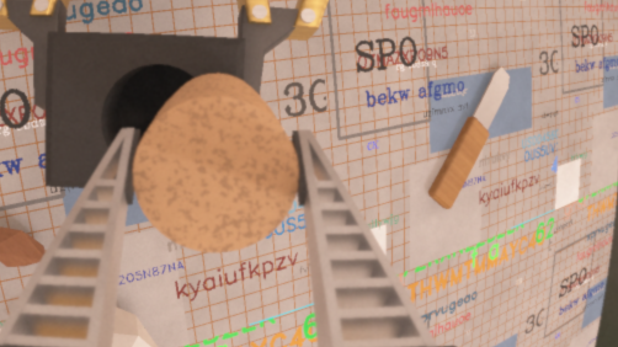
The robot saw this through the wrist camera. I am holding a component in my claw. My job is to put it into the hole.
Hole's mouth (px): (157, 120)
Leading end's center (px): (216, 122)
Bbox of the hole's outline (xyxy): [101, 64, 214, 176]
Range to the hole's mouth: 15.8 cm
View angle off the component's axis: 14°
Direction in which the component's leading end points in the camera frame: [-0.02, -0.32, 0.95]
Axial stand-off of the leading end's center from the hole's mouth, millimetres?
Can't tell exactly from nearly end-on: probably 0 to 16 mm. A side view would settle it.
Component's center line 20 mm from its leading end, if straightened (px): (221, 131)
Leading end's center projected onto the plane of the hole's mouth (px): (215, 121)
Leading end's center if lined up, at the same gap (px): (156, 122)
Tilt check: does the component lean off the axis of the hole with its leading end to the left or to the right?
Right
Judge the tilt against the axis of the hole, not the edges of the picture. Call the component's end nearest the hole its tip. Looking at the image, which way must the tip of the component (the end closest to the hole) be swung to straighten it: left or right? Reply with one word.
left
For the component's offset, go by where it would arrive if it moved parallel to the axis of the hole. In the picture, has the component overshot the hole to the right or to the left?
It has overshot to the right.
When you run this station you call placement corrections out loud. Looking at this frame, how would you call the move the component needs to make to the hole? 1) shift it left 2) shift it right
1
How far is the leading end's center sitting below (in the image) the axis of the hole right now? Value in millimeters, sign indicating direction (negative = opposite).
0.3
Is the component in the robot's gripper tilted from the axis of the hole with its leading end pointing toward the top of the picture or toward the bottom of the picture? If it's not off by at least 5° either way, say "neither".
Up
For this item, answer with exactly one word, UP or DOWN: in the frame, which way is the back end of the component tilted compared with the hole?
DOWN
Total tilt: 9°
